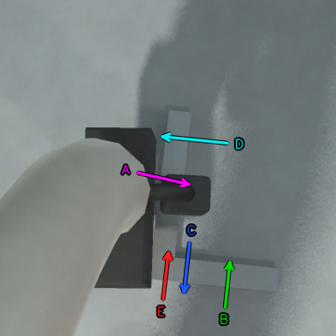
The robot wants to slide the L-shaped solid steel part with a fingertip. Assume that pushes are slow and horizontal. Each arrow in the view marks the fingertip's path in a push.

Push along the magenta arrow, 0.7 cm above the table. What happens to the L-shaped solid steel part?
It slides, and turns clockwise by about 20° (seen from above).

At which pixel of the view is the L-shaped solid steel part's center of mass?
(191, 224)

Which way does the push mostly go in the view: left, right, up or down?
right

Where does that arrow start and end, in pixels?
From (138, 172) to (188, 184)
